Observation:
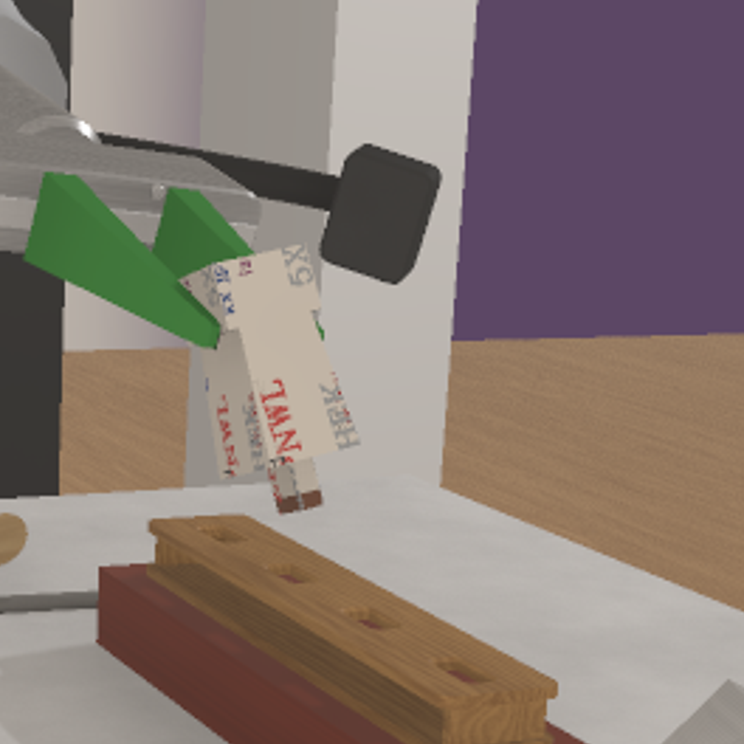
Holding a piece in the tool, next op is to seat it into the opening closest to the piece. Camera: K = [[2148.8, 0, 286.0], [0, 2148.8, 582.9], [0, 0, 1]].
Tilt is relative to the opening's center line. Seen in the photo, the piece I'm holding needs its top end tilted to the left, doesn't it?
No
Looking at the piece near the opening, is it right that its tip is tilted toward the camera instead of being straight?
Yes
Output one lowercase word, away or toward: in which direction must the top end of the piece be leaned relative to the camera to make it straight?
toward
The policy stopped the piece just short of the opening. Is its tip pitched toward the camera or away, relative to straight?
Its tip is pitched toward the camera.
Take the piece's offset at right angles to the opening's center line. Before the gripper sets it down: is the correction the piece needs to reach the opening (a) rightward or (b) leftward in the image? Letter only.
b
